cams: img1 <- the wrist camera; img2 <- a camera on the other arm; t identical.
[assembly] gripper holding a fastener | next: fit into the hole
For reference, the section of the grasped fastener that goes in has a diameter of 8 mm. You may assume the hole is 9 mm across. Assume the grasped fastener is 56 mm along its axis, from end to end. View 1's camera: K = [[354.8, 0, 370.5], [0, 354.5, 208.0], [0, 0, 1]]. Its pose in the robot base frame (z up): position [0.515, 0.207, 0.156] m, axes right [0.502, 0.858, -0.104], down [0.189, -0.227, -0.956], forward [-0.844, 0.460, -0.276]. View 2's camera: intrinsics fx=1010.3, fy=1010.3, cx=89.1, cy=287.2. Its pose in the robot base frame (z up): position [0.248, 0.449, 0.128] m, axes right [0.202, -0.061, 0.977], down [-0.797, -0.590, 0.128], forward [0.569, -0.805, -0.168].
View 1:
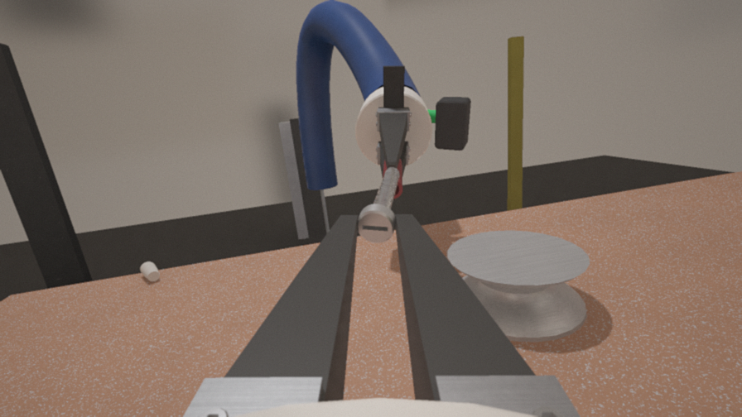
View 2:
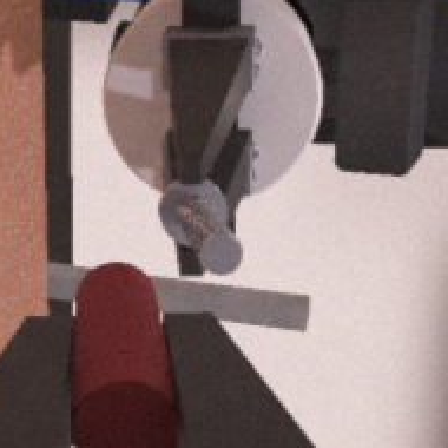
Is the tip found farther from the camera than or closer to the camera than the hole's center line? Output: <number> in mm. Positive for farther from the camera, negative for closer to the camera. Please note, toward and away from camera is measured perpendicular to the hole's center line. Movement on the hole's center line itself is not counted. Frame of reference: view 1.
-19.0

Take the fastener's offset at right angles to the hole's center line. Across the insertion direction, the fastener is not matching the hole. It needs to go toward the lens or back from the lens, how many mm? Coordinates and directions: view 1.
Back from the lens, 19.0 mm.

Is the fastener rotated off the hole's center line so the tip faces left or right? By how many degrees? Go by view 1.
6 degrees right

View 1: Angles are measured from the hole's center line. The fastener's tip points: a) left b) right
b
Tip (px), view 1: [392, 173]
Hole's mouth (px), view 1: [392, 189]
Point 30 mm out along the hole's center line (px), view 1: [391, 213]
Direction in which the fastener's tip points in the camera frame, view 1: [0.17, -0.47, 0.87]
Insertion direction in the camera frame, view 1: [0.06, -0.47, 0.88]
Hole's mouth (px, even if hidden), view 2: [116, 300]
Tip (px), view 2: [221, 254]
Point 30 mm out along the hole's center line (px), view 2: [112, 245]
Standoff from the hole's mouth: 21.3 mm
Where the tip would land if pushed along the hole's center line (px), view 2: [238, 295]
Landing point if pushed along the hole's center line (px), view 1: [392, 159]
